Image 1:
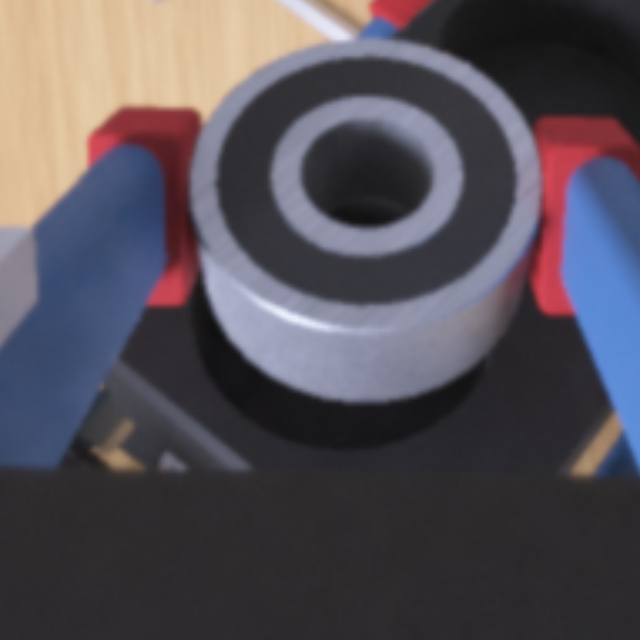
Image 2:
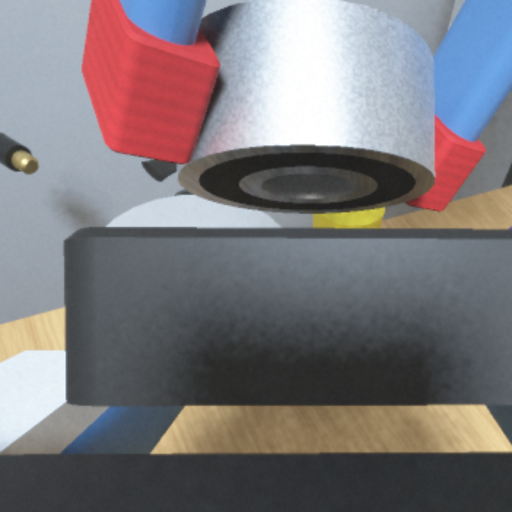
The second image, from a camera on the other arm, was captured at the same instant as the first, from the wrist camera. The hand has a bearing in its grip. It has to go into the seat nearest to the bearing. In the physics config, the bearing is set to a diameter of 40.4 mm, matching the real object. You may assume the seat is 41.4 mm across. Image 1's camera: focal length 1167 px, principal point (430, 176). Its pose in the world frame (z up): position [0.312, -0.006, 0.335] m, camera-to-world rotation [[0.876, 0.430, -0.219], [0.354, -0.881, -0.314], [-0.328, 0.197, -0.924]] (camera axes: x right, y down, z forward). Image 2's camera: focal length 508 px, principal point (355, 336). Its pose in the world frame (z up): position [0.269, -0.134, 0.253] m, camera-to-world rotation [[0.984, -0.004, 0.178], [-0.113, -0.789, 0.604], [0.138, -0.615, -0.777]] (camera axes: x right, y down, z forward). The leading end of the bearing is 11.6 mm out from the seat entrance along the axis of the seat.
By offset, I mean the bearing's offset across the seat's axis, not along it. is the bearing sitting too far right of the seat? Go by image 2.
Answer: yes
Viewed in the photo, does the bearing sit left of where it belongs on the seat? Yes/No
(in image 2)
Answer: No
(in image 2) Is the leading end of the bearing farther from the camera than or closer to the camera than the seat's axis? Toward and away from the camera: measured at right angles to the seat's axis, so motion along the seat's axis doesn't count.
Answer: Farther
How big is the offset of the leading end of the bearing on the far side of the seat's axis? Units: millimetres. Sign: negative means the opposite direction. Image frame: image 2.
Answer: 2.3
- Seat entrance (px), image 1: (347, 302)
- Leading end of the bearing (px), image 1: (366, 252)
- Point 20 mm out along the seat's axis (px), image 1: (348, 225)
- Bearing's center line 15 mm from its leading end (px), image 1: (367, 186)
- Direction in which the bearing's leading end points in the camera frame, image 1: [-0.05, 0.56, 0.83]
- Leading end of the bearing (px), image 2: (309, 187)
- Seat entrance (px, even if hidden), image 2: (301, 257)
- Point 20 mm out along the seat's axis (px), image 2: (301, 129)
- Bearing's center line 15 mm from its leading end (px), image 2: (307, 93)
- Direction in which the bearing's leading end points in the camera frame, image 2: [0.01, 1.00, 0.03]
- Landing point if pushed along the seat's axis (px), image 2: (309, 259)
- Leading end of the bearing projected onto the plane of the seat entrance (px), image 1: (364, 295)
